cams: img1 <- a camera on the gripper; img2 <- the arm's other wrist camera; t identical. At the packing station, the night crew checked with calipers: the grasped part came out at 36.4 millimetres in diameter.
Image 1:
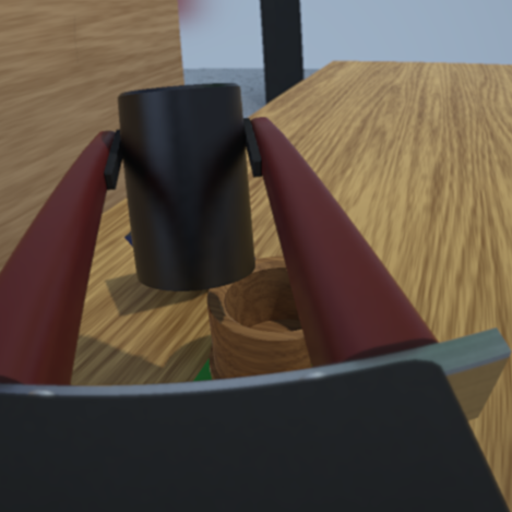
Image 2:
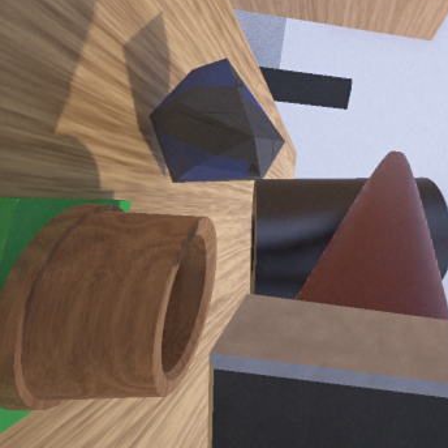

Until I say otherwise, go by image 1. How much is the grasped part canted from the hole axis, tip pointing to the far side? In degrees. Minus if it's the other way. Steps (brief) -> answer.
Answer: If it were straight, the grasped part would be seen about 58° from end-on
It's seen about 72° from end-on
Its back end leans 72 - 58 = 14° to the far side, so its tip points to the near side
Answer: -14

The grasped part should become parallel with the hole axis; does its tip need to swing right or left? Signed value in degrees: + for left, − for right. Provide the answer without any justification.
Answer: 1

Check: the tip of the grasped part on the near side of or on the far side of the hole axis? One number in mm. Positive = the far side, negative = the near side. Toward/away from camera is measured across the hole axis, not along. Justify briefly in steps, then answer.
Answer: Image 1: tip at (196, 269), hole at (280, 292)
Image 2: tip at (252, 243), hole at (192, 299)
Let g be the gap along the axis, d the offset away from image 1's camera, and s the offset to the right in image 1
s ≈ -26.6 mm
In image 1 it looks 7.6 mm out along the axis: 0.82 g + 0.57 d + 0.05 s = 7.6
In image 2 it looks -14.5 mm across the axis (down is positive): -0.6 d + 0.8 s = -14.5
Solving: g = 18.7 mm, d = -11.3 mm
Answer: -11.3
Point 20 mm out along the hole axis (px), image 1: (278, 242)
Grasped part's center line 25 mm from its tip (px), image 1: (187, 189)
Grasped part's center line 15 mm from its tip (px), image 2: (307, 239)
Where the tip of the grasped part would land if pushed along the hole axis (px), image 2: (178, 240)
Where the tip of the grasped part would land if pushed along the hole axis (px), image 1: (202, 318)
